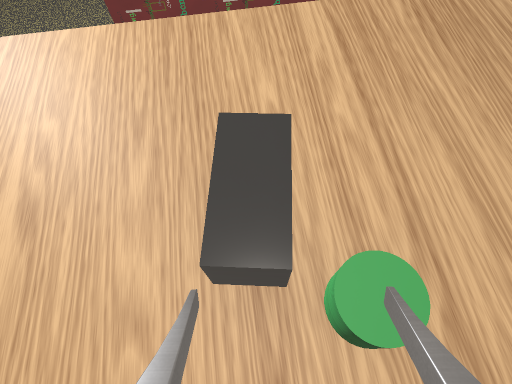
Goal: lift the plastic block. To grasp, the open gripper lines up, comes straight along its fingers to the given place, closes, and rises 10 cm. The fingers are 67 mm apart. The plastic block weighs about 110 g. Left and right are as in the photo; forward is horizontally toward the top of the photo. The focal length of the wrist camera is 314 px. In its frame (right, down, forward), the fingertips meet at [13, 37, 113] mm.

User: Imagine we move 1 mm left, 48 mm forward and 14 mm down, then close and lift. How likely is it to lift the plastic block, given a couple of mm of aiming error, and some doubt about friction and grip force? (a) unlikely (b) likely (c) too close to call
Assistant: c

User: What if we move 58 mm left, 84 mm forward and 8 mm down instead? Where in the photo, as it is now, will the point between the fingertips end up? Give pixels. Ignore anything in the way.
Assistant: [166, 126]

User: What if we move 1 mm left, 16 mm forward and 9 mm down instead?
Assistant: [285, 257]

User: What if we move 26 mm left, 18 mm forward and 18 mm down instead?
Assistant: [227, 260]

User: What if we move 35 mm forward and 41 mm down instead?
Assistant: [281, 238]

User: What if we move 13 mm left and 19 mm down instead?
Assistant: [255, 303]
